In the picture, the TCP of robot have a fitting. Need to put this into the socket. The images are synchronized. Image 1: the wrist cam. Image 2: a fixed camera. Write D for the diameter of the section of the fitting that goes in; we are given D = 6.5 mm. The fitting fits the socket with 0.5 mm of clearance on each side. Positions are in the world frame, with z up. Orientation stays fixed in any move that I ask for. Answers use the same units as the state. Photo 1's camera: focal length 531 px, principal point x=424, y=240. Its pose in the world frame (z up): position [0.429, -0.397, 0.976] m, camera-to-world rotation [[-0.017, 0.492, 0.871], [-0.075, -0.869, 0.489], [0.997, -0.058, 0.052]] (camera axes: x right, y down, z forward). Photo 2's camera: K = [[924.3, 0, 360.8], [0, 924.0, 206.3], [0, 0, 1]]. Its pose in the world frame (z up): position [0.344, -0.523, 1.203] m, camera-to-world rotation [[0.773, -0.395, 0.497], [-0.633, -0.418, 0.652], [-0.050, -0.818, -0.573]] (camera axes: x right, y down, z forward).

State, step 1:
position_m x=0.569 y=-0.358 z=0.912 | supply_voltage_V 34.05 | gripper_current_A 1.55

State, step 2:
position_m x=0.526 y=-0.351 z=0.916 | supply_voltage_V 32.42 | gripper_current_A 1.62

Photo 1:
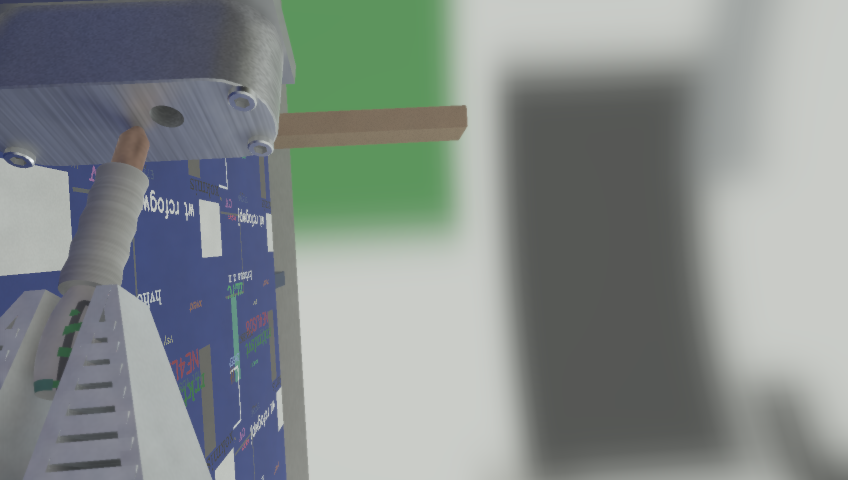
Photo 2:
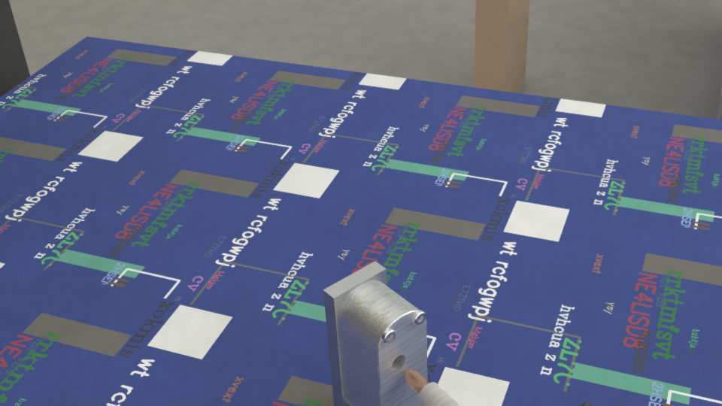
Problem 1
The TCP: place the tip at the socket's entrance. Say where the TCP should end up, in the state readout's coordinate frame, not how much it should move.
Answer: x=0.522 y=-0.351 z=0.924
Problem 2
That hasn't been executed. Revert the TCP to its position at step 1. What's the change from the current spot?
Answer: x=0.043 y=-0.007 z=-0.004
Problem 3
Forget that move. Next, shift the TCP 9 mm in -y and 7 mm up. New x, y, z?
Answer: x=0.526 y=-0.360 z=0.923
